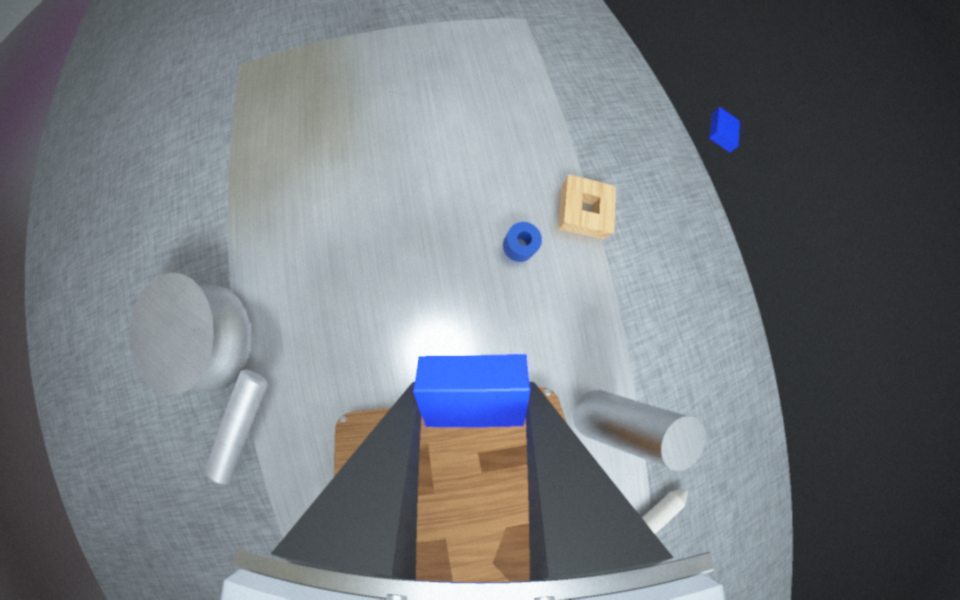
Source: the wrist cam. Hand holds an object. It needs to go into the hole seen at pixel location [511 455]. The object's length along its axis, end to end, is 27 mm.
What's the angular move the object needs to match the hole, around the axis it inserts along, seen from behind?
10 degrees counterclockwise
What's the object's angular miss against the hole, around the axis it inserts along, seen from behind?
10 degrees clockwise
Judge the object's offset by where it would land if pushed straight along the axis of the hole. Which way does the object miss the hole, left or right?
left
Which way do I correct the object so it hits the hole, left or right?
right
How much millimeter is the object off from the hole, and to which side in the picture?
18 mm to the left
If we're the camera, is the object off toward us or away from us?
toward us
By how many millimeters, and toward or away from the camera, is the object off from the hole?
16 mm toward the camera.
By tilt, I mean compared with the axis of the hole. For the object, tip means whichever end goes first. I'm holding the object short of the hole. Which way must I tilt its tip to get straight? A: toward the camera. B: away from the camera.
A
